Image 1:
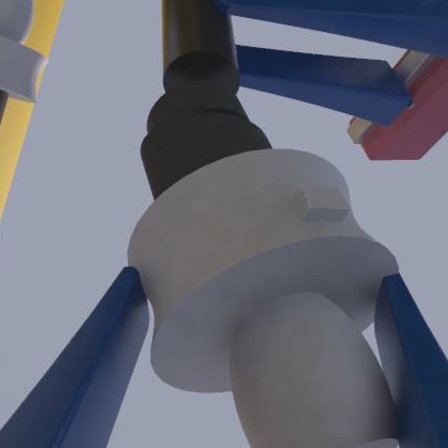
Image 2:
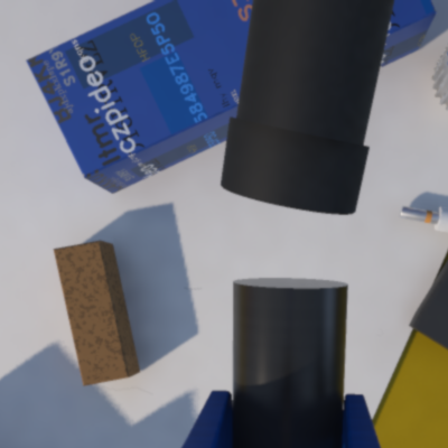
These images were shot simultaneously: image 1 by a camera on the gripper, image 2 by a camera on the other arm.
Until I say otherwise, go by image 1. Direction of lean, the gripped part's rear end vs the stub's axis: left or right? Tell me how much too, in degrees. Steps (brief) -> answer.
Leading end at [195, 121]
50 mm back along its center line: [253, 258]
If it were straight, that would be at [205, 278]
The difference has a component of 48.9 px right
At about 4.51 px/mm, that's 48.9 / 4.51 = 10.8 mm
Its rear end leans asin(10.8 / 50) = 12° that way, so its leading end points left
Answer: 12° right

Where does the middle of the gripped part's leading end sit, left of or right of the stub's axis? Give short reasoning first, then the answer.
Leading end at [195, 121], stub at [202, 82]
Gap along the axis ≈ 16.4 mm
Pushed straight on, it lands at [192, 82]
Its miss has a component of 9.1 px left
Scale that way ≈ 3.39 px/mm
Offset = 9.1 / 3.39 = 2.7 mm
Answer: Left

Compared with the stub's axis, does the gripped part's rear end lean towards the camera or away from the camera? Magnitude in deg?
5° towards

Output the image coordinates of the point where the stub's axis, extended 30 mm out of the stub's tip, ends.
[208, 157]

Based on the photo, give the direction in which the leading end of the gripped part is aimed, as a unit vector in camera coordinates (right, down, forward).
[-0.35, -0.70, 0.62]

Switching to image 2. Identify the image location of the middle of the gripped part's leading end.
[288, 198]

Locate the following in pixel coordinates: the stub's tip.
[290, 282]

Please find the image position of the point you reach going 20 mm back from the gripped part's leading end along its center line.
[307, 91]

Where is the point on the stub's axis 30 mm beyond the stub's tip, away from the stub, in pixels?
[294, 124]

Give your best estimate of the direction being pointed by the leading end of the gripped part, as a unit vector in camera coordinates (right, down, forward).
[-0.20, 0.92, 0.33]

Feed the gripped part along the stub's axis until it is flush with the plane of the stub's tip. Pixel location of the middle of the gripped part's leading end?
[287, 281]
